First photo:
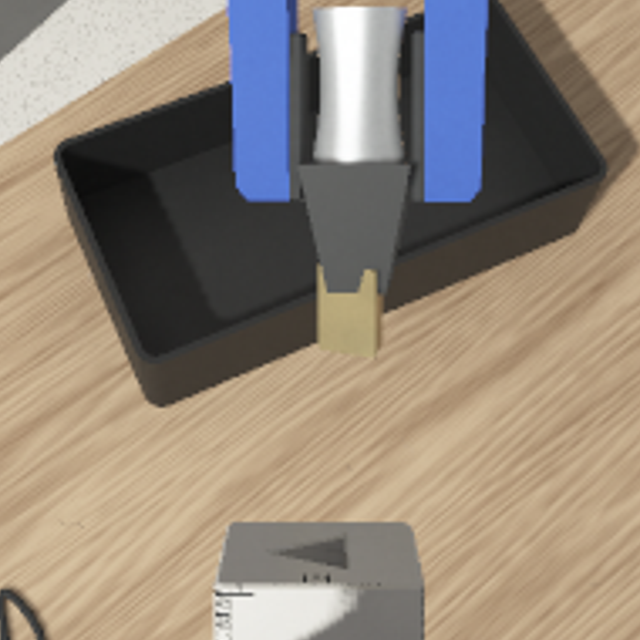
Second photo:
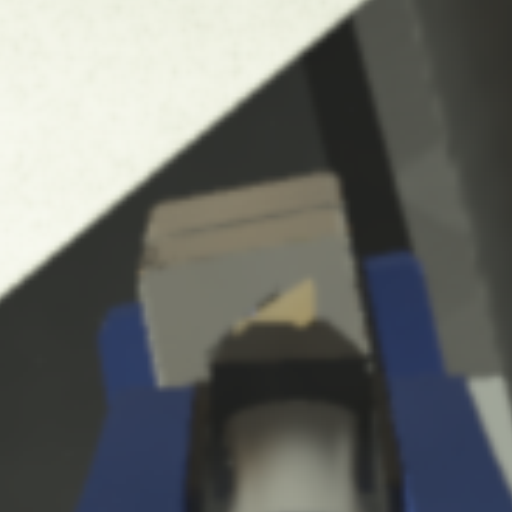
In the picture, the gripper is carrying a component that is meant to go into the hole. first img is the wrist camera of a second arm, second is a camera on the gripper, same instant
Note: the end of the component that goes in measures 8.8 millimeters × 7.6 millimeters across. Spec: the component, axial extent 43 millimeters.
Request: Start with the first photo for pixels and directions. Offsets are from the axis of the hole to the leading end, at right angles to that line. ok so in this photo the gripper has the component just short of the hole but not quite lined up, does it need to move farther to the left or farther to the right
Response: farther to the left
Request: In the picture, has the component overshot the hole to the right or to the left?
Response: It has overshot to the right.
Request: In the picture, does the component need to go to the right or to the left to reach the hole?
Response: It needs to go to the left.
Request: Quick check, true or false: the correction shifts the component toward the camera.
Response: True
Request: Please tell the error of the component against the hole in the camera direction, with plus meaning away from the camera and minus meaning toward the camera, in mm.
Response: +10.3 mm
